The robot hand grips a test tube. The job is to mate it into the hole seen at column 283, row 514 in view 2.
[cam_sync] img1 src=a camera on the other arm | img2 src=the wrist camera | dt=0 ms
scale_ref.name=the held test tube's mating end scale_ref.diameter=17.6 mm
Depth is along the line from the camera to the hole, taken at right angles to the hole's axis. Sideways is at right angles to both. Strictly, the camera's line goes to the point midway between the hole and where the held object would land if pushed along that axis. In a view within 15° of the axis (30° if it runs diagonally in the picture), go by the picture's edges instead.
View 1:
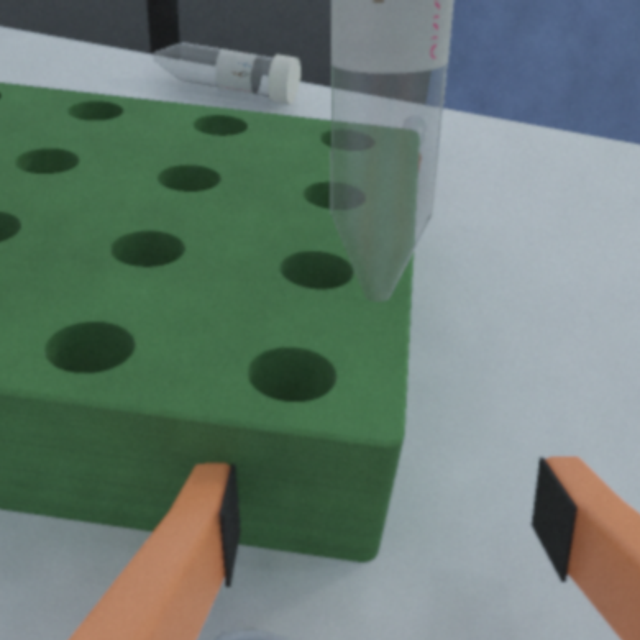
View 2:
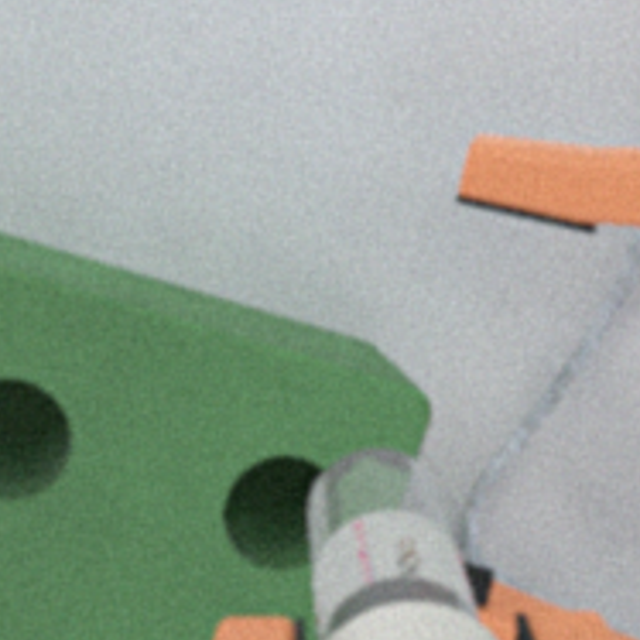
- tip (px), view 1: (377, 296)
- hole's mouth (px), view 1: (292, 373)
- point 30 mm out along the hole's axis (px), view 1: (301, 244)
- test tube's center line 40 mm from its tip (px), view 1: (389, 51)
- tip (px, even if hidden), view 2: (367, 471)
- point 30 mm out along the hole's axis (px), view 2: (312, 577)
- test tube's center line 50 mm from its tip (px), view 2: (395, 620)
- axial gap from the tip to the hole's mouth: 23.7 mm
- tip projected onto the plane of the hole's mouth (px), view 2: (338, 430)
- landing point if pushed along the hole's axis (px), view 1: (361, 395)
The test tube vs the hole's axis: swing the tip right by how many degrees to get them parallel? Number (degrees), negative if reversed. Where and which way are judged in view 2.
-8
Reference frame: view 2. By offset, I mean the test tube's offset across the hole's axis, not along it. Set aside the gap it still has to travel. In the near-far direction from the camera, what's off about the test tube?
It's too near the camera.
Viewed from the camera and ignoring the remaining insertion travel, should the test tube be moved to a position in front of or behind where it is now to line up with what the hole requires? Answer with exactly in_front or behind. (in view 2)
behind
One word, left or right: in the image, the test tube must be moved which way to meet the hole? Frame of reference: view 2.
left
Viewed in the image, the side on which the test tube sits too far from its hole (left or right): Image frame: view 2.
Right
